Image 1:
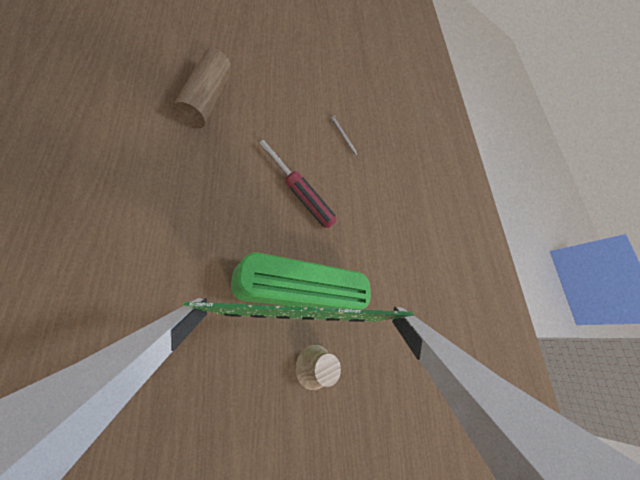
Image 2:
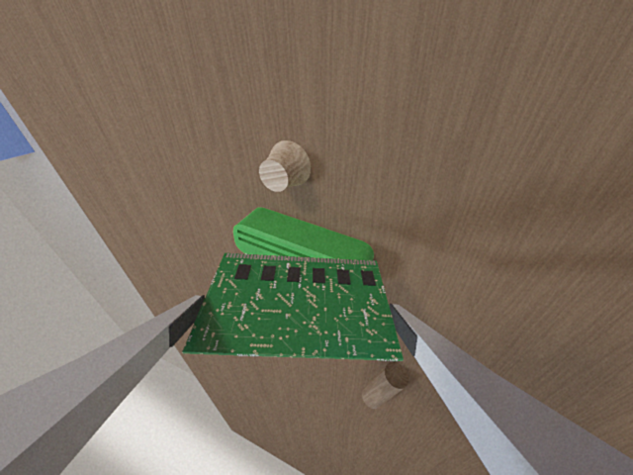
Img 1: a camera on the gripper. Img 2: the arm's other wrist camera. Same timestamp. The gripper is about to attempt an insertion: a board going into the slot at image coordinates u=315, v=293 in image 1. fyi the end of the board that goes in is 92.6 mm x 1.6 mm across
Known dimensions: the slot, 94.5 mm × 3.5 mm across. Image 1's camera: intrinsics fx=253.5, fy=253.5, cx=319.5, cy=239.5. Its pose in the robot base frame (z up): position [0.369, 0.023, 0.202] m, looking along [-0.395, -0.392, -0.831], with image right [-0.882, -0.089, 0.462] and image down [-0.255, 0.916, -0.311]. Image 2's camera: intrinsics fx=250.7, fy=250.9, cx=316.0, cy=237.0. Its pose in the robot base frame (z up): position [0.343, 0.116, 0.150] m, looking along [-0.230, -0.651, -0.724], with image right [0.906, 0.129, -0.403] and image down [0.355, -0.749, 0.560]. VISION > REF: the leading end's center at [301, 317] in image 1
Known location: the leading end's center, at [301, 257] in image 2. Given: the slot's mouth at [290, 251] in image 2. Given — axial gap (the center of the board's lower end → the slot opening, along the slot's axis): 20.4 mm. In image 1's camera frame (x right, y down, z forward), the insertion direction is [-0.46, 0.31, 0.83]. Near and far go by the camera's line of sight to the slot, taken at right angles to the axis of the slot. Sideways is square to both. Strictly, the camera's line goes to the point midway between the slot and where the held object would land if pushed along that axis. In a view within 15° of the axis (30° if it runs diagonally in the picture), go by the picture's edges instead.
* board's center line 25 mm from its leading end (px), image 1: [301, 314]
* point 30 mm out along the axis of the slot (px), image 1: [335, 287]
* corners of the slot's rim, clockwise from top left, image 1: [253, 282], [365, 298], [365, 302], [252, 287]
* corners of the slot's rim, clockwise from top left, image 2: [237, 229], [350, 272], [349, 275], [238, 233]
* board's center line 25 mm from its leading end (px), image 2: [299, 289]
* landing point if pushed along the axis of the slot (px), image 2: [315, 238]
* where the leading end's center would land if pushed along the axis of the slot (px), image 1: [289, 319]
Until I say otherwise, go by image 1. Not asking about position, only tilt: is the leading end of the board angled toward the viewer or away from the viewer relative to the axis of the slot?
away
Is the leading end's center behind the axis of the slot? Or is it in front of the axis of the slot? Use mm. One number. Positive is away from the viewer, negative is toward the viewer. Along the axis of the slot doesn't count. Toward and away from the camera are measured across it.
-23
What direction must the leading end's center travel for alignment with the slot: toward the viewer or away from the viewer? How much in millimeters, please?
23 mm away
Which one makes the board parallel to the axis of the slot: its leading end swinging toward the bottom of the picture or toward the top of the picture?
up
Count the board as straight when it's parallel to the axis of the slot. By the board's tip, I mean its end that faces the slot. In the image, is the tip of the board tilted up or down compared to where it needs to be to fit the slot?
down
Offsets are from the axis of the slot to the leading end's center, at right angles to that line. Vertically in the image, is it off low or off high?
Low
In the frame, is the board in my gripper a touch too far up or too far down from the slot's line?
down
